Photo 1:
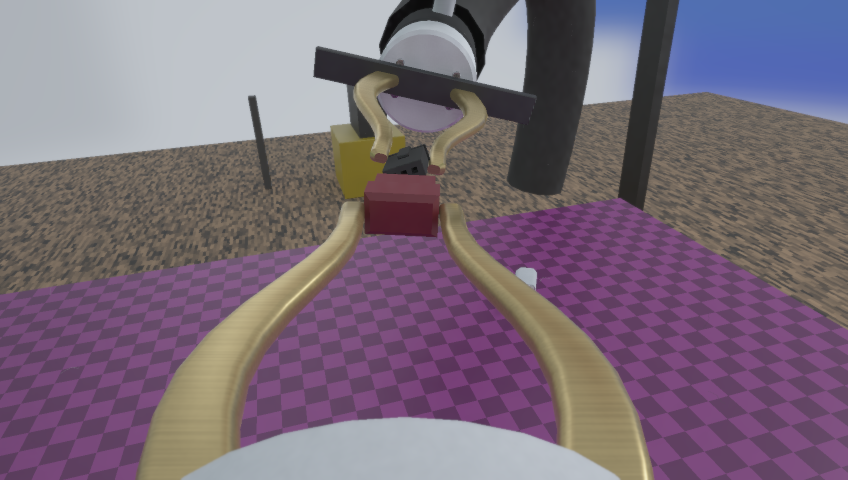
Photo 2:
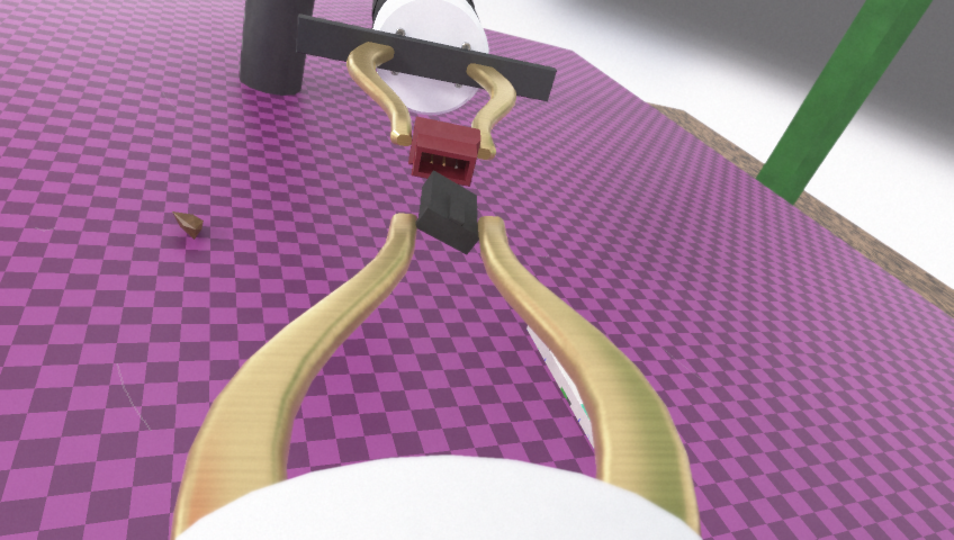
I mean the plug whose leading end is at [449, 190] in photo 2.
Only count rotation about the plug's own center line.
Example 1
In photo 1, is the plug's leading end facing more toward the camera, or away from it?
Toward
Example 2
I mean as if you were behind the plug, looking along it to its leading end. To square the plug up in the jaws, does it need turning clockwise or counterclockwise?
Counterclockwise
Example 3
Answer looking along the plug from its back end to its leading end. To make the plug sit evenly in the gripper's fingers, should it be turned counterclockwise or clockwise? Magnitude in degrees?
Counterclockwise, 31 degrees
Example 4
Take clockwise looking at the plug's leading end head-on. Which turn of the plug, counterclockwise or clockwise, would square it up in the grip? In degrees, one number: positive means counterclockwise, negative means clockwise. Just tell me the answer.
-31
